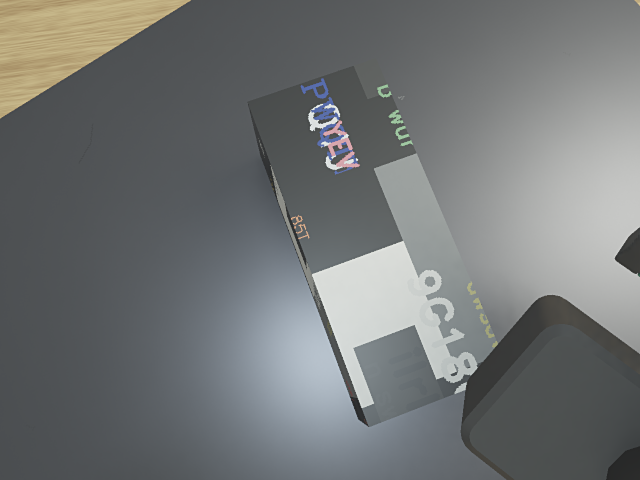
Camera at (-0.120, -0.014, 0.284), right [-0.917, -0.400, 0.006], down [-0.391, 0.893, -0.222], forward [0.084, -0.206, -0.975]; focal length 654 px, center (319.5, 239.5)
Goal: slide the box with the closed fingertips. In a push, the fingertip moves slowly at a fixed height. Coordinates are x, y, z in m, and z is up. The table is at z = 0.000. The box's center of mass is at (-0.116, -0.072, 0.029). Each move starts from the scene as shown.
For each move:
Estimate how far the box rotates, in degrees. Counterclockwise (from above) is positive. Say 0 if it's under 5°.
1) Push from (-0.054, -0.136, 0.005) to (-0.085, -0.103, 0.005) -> 0
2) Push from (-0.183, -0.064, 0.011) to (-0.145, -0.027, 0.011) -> -34
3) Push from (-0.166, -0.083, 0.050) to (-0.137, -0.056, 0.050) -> -23
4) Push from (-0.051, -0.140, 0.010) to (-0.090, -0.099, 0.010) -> 0
